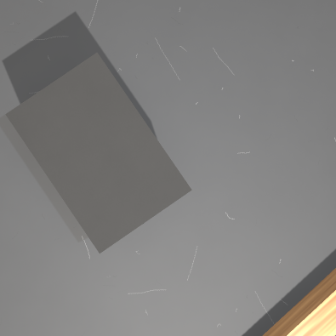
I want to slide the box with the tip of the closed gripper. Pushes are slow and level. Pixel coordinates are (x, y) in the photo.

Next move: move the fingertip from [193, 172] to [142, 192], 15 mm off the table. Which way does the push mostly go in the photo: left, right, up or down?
left

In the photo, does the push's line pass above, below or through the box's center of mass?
Below it

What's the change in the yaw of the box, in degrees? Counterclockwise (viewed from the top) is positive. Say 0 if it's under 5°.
-20
